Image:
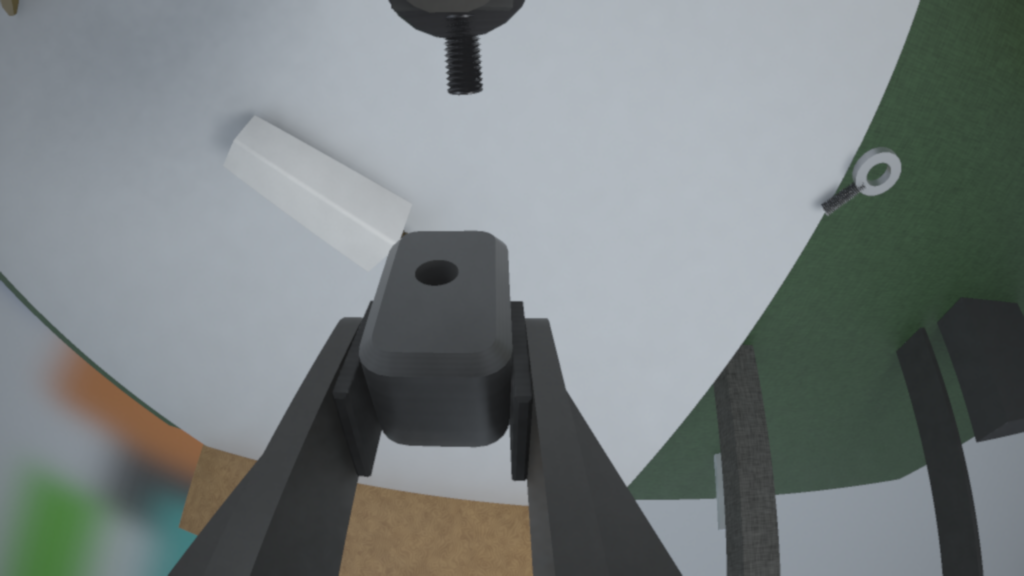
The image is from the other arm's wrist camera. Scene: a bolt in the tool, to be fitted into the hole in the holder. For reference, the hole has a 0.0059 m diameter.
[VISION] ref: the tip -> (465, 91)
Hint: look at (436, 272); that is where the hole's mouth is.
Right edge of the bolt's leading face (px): (483, 90)
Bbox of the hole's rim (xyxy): [414, 259, 458, 285]
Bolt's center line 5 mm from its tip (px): (463, 55)
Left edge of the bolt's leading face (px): (447, 93)
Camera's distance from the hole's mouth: 6.2 cm
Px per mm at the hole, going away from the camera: 4.4
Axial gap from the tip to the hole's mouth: 21.1 mm
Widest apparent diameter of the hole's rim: 44 px
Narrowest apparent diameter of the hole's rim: 26 px
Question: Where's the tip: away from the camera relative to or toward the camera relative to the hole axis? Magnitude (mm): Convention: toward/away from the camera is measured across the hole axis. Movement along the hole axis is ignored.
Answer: 11.9 mm away
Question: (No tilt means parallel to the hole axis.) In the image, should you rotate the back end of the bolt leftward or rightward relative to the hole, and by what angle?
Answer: Rightward, 3.0°
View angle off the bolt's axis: 78.5°
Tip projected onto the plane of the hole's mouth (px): (468, 225)
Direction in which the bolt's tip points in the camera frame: [0.03, 0.81, 0.59]
